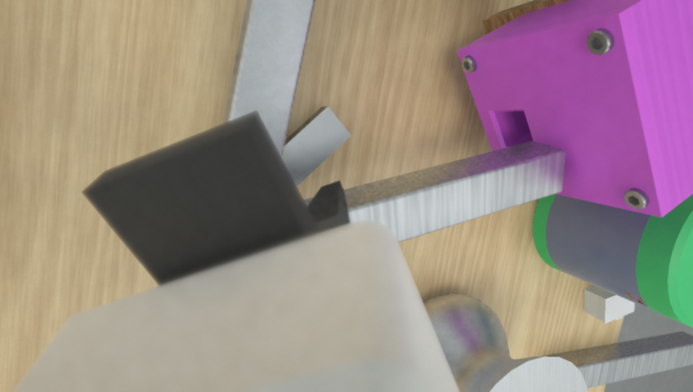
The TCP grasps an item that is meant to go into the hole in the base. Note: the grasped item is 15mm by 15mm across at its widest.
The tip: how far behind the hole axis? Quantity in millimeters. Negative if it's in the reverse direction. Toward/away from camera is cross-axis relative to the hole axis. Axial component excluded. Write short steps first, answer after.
Tip at x=545, y=166, hole at x=512, y=132
Gap along the axis ≈ 2.9 mm
Pushed straight in, it lands at x=551, y=162
Its miss has a component of 13.8 px toward the viewer
Scale that way ≈ 1.81 px/mm
Offset = 13.8 / 1.81 = 7.6 mm
=> -7.6
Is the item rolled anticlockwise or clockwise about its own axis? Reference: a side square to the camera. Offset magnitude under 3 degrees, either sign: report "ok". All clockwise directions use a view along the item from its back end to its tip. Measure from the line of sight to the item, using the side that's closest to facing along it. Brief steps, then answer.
Across its tip, its midline runs from x=544, y=186 to x=547, y=145
Square to the camera, that would run from x=552, y=187 to x=538, y=145
So it's rolled about 28° clockwise
=> clockwise
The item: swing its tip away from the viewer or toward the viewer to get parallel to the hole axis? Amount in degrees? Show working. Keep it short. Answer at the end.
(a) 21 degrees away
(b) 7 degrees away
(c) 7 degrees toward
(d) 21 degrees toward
If it were straight, the item would be seen about 54° from end-on
It's seen about 47° from end-on
Its back end leans 54 - 47 = 7° toward the viewer, so its tip points away from the viewer
=> c
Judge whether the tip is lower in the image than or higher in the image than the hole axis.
lower
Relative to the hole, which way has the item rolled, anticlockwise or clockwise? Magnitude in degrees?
8 degrees clockwise
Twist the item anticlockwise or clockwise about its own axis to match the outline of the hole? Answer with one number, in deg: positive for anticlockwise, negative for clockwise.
8
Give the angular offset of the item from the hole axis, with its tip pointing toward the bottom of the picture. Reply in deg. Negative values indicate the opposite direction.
15
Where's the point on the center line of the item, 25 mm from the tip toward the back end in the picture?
x=484, y=183
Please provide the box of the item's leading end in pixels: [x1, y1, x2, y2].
[528, 140, 565, 193]
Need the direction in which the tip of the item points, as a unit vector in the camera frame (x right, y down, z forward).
[0.93, -0.24, 0.29]
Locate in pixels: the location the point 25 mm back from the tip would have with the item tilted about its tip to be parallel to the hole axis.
x=489, y=203
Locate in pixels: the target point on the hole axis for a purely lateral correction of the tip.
x=506, y=135
